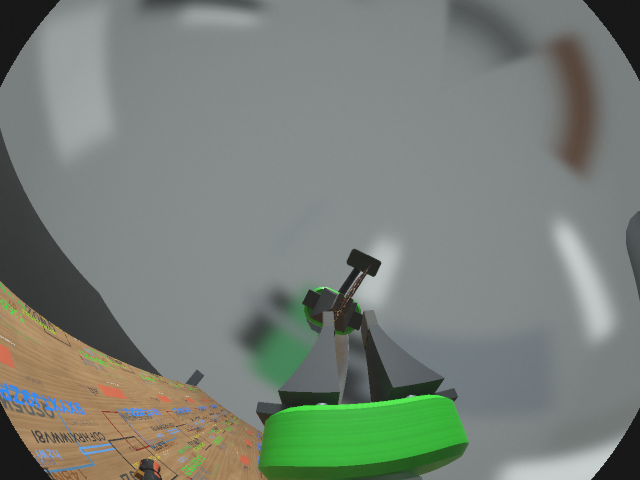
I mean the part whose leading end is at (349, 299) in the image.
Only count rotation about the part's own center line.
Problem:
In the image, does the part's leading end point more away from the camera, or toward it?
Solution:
Toward

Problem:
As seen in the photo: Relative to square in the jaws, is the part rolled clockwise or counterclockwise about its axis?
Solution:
Clockwise

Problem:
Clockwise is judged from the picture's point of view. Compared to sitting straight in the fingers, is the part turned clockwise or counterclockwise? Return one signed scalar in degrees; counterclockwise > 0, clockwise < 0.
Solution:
-8.9
